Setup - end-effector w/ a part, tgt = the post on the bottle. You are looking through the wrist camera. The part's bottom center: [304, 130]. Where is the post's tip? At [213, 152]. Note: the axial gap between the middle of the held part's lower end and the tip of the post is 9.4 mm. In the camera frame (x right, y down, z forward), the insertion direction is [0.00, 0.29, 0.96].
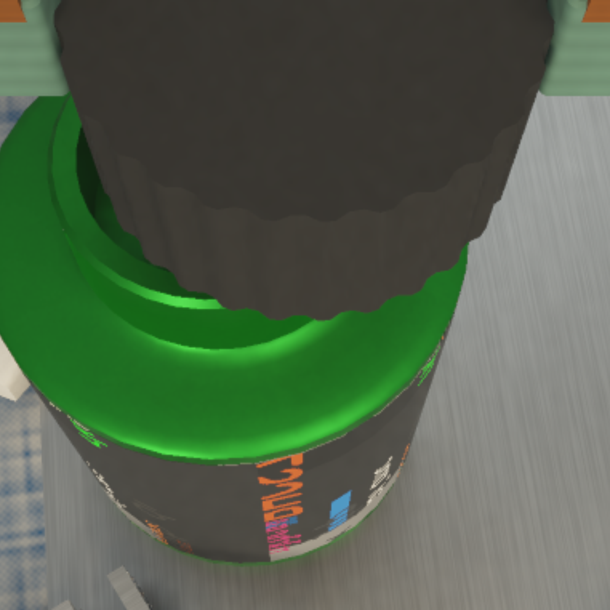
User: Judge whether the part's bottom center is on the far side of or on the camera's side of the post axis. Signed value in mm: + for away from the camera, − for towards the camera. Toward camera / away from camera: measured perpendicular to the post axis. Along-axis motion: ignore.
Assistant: -4

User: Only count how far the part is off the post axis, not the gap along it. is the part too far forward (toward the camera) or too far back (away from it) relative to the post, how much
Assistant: too far forward, 4 mm

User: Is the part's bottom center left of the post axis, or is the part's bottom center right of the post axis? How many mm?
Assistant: right, 12 mm

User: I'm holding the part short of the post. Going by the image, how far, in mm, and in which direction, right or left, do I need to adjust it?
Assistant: 12 mm, left

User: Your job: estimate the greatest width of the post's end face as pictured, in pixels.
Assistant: 322 px

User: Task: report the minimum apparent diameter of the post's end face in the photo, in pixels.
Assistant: 279 px

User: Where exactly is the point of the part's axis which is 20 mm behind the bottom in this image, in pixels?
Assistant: [304, 16]

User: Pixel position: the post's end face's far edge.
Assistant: [205, 18]

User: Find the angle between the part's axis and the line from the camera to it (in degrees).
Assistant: 34.1°

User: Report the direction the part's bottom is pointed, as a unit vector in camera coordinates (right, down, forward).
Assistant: [0.00, 0.29, 0.96]

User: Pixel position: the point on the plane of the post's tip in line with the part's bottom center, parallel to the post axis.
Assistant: [304, 172]

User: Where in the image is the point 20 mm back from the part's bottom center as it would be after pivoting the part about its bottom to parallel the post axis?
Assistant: [304, 16]
